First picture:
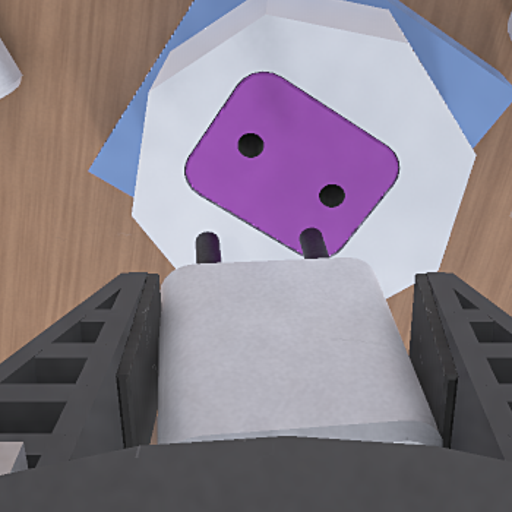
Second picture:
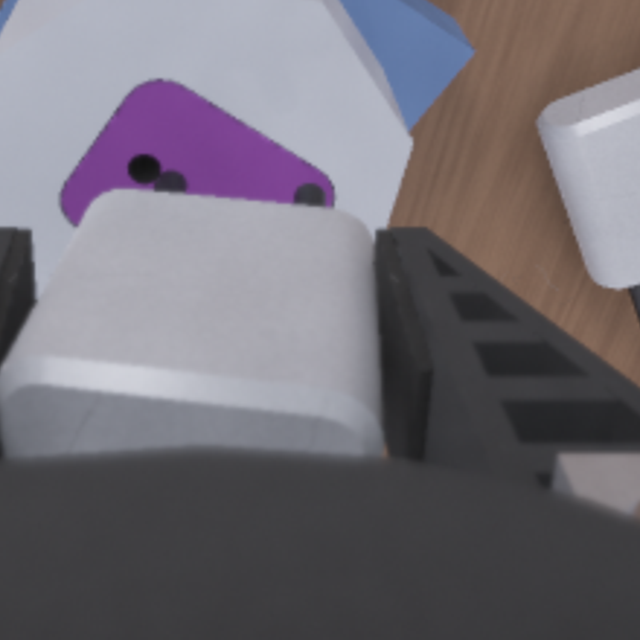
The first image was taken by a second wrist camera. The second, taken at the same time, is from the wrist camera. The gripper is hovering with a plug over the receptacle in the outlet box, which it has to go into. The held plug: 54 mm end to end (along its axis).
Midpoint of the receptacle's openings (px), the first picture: [291, 170]
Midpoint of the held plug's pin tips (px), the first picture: [259, 238]
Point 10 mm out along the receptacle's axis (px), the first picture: [292, 193]
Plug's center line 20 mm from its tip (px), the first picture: [272, 305]
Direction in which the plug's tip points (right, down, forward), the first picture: [-0.13, -0.46, 0.88]
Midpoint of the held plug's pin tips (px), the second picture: [240, 189]
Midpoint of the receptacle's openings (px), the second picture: [197, 200]
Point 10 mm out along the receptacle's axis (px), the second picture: [196, 235]
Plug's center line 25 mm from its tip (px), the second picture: [218, 281]
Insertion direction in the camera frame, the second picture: [0.00, -0.40, 0.92]
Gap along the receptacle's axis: 12 mm
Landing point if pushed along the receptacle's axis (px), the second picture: [238, 150]
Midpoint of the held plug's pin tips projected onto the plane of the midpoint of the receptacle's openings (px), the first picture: [261, 209]

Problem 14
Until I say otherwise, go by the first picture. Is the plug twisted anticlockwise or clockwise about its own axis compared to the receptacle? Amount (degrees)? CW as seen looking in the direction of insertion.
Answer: Anticlockwise, 32°

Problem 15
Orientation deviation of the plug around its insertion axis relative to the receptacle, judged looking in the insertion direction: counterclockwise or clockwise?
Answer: counterclockwise

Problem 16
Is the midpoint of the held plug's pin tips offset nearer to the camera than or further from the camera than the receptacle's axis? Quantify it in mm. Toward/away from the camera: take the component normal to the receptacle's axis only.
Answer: Further, 9 mm

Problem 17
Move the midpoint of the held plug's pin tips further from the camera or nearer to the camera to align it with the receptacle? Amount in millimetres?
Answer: Nearer, 9 mm

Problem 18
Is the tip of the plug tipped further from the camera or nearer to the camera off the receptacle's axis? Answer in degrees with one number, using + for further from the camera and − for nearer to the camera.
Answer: -4

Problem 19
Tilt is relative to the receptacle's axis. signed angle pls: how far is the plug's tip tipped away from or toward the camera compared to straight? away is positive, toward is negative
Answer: -4°

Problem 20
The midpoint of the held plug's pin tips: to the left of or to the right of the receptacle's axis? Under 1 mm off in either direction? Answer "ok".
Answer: Left

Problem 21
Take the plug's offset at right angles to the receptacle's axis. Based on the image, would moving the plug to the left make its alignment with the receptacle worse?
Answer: Yes

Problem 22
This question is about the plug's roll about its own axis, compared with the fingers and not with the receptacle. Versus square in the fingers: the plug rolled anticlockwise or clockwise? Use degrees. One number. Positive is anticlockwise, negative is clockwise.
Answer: -2

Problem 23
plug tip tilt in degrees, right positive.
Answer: -8
